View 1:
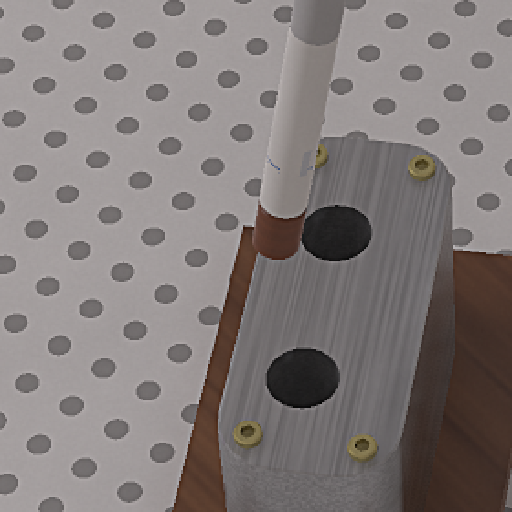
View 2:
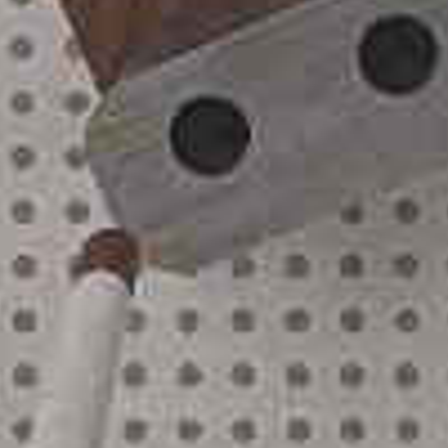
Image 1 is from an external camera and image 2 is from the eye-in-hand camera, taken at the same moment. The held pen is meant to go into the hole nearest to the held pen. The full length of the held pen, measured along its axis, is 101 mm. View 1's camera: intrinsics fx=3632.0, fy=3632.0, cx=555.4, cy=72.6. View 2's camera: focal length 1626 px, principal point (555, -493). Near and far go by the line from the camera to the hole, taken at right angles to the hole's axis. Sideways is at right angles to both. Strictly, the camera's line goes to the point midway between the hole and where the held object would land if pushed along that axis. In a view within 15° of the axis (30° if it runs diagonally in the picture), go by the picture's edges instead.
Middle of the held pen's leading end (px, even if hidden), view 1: (275, 246)
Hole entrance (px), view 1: (302, 378)
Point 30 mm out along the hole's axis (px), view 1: (293, 259)
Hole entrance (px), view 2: (209, 136)
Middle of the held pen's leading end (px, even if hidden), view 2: (111, 251)
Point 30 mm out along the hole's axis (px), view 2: (154, 231)
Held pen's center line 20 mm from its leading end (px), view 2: (86, 356)
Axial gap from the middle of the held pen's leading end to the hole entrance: 3.64 cm
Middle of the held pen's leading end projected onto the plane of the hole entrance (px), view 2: (185, 132)
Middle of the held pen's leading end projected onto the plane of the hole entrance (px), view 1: (287, 391)
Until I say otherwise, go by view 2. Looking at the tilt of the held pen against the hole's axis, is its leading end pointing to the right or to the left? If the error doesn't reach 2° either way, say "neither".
Left
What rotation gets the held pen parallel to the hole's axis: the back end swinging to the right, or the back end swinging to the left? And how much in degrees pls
11° left
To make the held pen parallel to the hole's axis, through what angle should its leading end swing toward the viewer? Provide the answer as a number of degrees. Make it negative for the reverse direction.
-1
